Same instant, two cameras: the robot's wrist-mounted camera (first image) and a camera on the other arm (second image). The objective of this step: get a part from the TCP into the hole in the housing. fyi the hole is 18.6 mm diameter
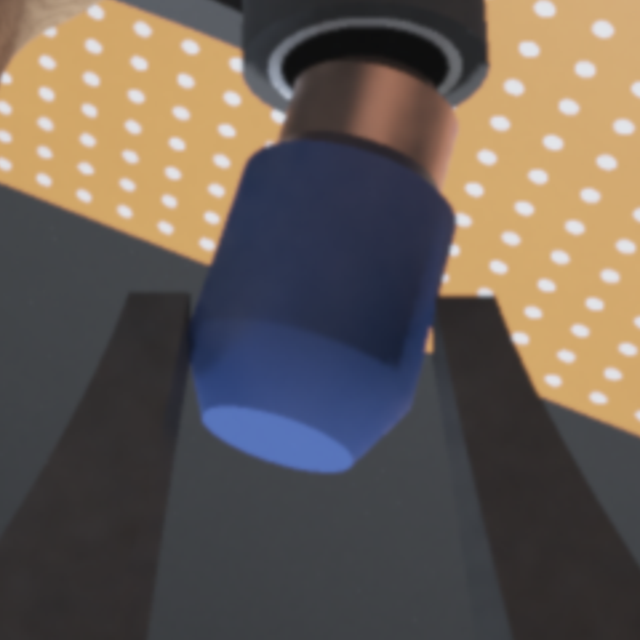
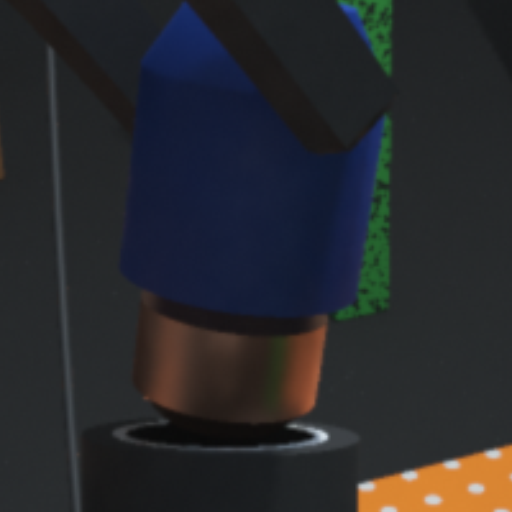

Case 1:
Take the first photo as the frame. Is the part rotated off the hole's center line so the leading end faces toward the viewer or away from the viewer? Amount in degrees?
away, 2°
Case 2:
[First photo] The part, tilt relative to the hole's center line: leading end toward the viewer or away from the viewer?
away
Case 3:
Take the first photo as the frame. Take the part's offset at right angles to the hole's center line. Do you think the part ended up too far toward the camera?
No
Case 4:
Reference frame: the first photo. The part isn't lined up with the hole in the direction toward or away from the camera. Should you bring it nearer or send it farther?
Nearer
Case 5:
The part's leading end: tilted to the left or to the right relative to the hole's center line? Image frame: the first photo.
right
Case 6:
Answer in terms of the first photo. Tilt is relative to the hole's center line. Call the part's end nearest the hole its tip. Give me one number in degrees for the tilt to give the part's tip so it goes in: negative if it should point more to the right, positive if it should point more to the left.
+16°
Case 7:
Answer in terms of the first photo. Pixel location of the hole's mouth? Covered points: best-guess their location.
(364, 69)
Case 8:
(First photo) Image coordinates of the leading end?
(381, 89)
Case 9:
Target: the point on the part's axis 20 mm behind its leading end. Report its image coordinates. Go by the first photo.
(333, 250)
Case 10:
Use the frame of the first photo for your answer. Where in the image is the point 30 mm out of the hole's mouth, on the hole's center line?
(369, 330)
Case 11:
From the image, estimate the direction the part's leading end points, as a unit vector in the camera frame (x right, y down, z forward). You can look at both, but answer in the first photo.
[0.29, -0.82, 0.48]
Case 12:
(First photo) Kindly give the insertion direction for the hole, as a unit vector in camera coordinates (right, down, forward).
[0.03, -0.86, 0.50]
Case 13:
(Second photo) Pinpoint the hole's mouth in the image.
(220, 434)
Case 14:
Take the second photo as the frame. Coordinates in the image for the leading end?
(220, 412)
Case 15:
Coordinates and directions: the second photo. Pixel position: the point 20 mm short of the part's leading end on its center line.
(245, 218)
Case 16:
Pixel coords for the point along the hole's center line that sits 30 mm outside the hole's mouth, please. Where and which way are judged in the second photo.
(223, 127)
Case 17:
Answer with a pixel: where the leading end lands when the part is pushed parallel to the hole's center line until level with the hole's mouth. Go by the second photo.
(219, 431)
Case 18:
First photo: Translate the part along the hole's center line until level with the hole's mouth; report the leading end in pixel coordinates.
(381, 74)
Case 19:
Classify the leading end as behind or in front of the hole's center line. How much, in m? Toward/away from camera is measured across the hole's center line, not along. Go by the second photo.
behind, 0.002 m
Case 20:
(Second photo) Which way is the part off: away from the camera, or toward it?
away
